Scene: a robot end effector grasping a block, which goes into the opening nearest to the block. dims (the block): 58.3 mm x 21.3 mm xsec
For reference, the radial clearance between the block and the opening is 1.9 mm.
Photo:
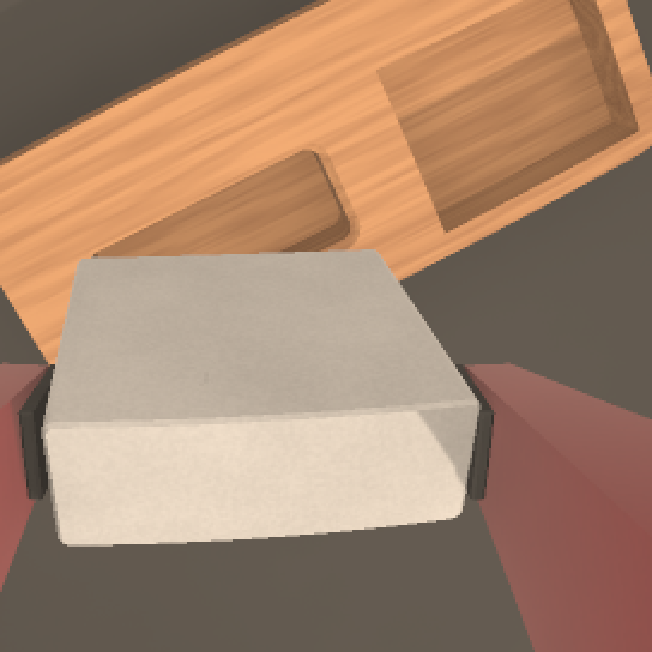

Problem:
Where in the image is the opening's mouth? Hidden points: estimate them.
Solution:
(221, 248)
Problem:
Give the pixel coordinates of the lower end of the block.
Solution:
(230, 303)
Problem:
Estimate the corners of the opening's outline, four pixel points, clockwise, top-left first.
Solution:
(83, 260), (315, 146), (356, 236), (133, 344)
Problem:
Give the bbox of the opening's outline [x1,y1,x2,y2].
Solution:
[83, 146, 356, 344]
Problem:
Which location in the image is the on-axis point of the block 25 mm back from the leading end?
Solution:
(243, 368)
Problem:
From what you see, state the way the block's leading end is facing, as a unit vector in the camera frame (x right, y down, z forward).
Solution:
[-0.12, -0.32, 0.94]
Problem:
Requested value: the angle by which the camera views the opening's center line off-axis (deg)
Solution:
18.1
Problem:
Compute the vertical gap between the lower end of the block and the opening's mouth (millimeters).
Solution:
40.1
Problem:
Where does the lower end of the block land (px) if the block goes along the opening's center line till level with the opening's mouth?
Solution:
(218, 242)
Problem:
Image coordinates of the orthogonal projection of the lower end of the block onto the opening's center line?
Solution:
(233, 310)
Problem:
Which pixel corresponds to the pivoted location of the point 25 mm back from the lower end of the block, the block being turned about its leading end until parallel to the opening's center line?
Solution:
(241, 359)
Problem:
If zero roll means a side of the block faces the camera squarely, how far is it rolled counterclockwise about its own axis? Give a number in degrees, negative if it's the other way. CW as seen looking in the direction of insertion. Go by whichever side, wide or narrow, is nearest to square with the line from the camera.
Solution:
-10.3
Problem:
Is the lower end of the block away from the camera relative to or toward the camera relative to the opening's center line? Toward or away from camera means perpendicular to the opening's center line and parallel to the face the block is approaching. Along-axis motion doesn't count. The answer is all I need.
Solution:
toward
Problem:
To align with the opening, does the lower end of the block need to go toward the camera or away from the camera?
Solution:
away
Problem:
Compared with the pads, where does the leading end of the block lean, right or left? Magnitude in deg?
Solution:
6.7° left
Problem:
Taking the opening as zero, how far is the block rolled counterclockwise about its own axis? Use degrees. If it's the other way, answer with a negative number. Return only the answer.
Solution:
-25.8
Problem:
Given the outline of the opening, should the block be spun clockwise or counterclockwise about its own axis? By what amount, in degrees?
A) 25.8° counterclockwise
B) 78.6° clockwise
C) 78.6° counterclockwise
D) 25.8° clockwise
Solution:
A
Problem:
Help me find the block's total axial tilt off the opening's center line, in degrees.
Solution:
4.1
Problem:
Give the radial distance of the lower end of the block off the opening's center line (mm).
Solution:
1.6
